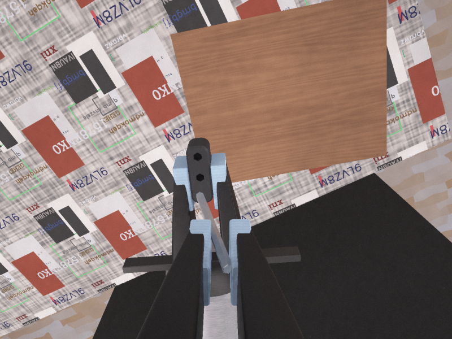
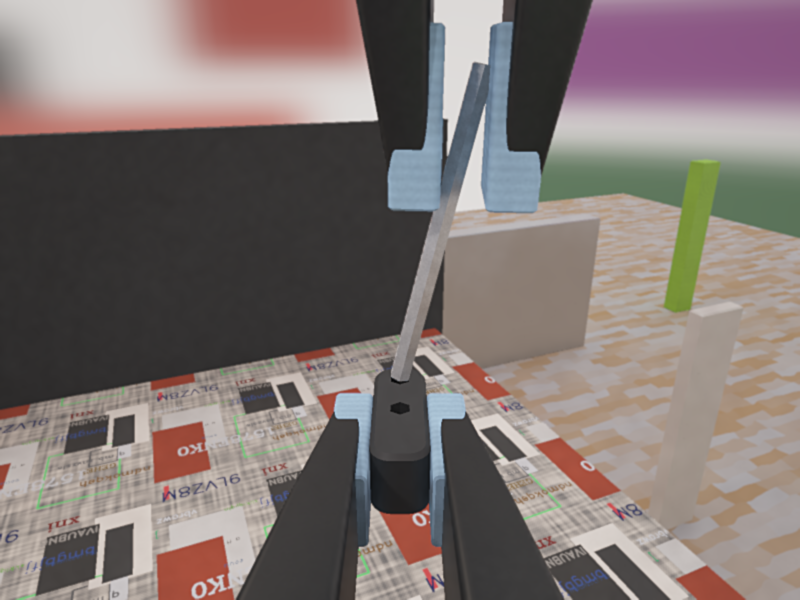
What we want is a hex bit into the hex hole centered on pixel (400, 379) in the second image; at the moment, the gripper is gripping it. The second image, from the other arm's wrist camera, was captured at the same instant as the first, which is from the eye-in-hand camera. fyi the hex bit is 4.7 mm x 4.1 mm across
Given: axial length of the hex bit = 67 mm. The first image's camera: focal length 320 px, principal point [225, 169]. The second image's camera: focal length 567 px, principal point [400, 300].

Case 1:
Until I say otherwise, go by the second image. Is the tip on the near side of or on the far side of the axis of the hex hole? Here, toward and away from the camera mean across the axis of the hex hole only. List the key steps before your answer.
The second image: tip at [399, 376], hex hole at [400, 379]
The first image: tip at [199, 195], hex hole at [197, 156]
Let g be the gap along the axis, d the offset away from the second image's camera, and s the offset to the right in the second image
s ≈ -0.1 mm
In the second image it looks 0.5 mm out along the axis: 0.86 g + 0.52 d = 0.5
In the first image it looks 21.8 mm out along the axis: 0.37 g - 0.89 d - 0.26 s = 21.8
Solving: g = 12.3 mm, d = -19.4 mm
So: Near side
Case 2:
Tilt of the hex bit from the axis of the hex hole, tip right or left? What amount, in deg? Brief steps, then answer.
Tip at [399, 376]
50 mm back along its center line: [458, 157]
If it were straight, that would be at [399, 151]
The difference has a component of 59.5 px right
At about 5.19 px/mm, that's 59.5 / 5.19 = 11.5 mm
Its tail end leans asin(11.5 / 50) = 13° that way, so its tip points left
So: Left, 13°
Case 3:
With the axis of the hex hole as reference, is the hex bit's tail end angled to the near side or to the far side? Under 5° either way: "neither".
neither
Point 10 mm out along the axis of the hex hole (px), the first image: [196, 163]
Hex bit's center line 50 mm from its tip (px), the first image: [218, 244]
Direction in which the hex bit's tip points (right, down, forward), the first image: [-0.24, -0.36, 0.90]
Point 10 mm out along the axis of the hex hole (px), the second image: [400, 345]
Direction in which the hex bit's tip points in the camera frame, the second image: [-0.23, 0.90, 0.37]
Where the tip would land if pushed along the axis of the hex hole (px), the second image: [399, 421]
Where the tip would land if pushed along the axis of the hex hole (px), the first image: [200, 185]
